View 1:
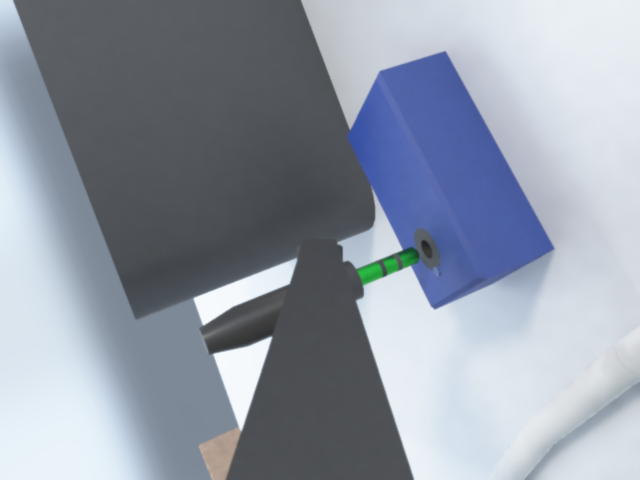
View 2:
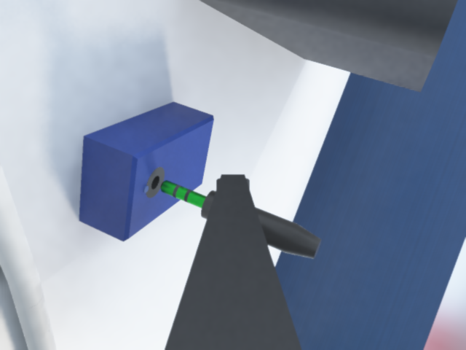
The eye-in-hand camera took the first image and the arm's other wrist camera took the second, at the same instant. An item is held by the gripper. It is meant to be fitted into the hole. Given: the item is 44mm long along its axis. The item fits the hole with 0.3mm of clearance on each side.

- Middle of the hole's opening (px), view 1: (426, 249)
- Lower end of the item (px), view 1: (416, 254)
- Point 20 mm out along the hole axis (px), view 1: (337, 285)
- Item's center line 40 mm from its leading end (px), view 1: (226, 332)
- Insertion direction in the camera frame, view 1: [0.89, -0.34, 0.30]
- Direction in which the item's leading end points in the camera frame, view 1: [0.89, -0.34, 0.30]
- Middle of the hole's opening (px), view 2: (155, 182)
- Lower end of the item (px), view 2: (162, 185)
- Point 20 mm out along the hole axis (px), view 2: (219, 209)
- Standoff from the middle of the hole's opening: 2.5 mm
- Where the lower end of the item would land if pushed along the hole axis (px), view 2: (155, 182)
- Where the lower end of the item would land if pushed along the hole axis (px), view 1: (426, 249)

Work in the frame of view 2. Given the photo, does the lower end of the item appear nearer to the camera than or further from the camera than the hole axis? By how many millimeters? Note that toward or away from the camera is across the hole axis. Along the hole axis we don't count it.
Nearer, 0.1 mm

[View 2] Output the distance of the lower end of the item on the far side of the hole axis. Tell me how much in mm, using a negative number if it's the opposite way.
-0.1
